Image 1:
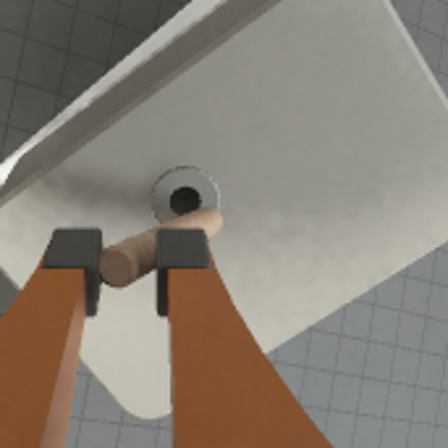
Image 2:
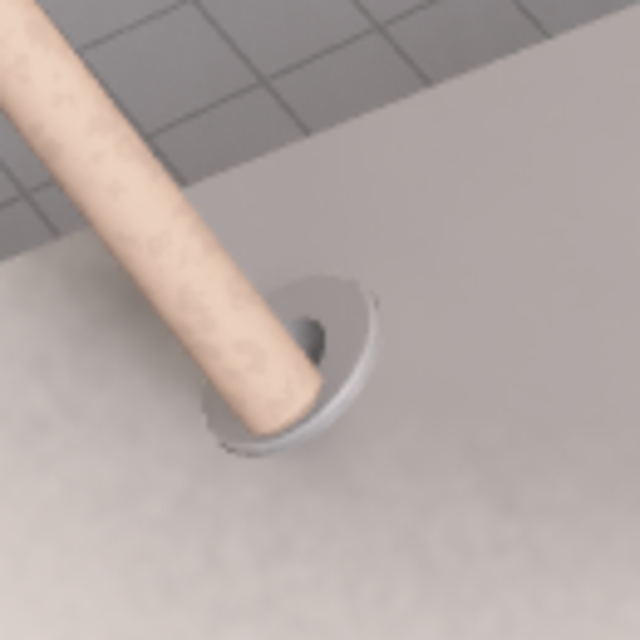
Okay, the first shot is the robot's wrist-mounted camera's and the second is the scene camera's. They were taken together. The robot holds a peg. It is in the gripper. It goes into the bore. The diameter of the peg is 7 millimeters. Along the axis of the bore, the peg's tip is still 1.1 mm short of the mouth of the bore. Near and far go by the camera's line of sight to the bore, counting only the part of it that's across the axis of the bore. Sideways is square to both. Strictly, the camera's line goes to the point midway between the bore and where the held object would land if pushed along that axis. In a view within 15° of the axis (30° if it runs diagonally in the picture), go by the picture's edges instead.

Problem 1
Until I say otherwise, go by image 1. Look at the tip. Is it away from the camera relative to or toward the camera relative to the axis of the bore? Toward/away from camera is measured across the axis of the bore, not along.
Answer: away
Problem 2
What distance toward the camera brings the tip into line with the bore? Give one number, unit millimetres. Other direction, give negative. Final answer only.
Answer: +5.3
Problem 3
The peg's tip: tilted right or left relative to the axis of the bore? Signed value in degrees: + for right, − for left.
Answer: +14.5
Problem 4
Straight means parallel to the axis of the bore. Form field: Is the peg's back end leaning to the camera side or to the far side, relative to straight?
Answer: The back end leans 15.5° to the camera side.
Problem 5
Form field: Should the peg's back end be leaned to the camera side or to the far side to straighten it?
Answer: The back end should be leaned 15.5° to the far side.
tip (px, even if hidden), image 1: (208, 220)
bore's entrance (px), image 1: (185, 201)
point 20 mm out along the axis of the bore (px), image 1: (188, 231)
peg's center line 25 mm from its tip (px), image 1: (181, 234)
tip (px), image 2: (290, 412)
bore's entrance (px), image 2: (286, 358)
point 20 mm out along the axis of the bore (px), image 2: (137, 208)
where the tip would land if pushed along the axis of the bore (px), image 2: (299, 420)
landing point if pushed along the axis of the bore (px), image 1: (208, 219)
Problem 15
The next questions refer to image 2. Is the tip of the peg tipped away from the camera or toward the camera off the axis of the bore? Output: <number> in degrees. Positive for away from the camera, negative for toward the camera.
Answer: -20.0
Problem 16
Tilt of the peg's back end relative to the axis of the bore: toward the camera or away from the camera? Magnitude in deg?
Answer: 20.0° away
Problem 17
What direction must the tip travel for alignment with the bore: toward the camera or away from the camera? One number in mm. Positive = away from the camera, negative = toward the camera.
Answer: +6.6
